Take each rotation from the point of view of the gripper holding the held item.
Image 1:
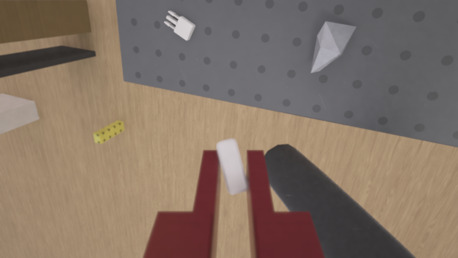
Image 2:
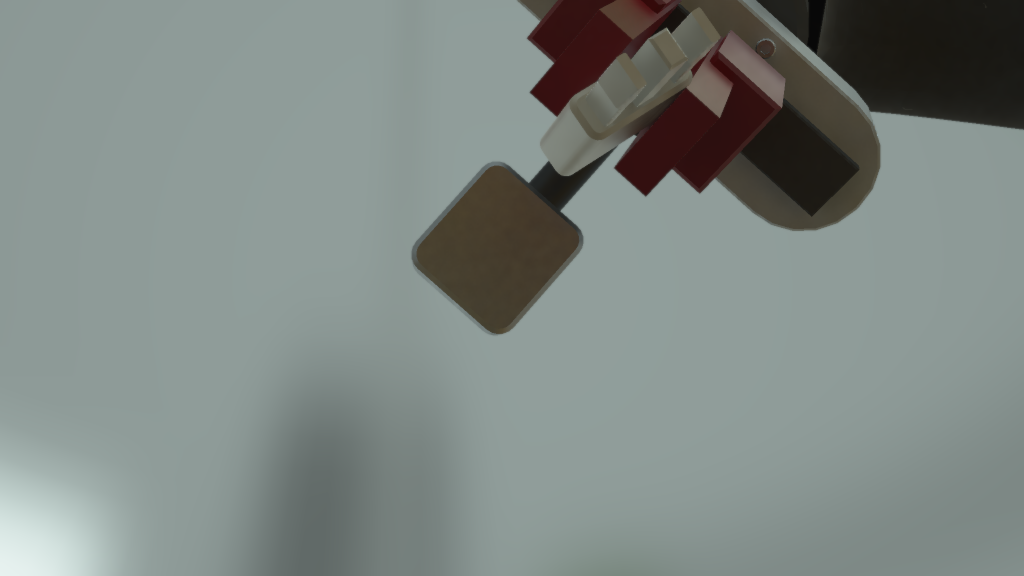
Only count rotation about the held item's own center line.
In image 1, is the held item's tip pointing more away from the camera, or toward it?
away

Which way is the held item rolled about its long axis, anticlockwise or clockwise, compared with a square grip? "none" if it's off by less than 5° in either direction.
anticlockwise
